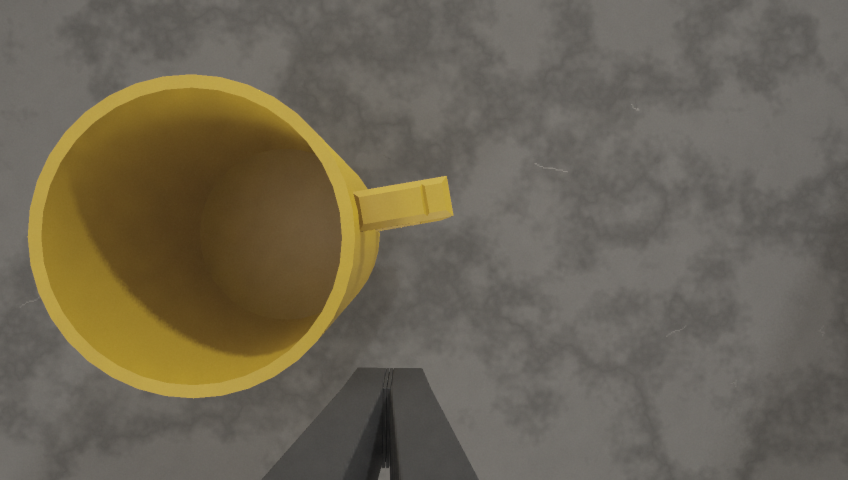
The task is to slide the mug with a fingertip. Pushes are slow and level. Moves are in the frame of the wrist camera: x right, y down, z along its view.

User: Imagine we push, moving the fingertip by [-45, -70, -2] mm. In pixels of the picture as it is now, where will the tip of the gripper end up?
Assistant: [249, 187]

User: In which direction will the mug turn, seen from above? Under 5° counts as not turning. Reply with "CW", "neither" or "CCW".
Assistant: CCW

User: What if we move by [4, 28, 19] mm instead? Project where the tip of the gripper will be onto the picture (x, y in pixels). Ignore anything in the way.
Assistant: [402, 461]
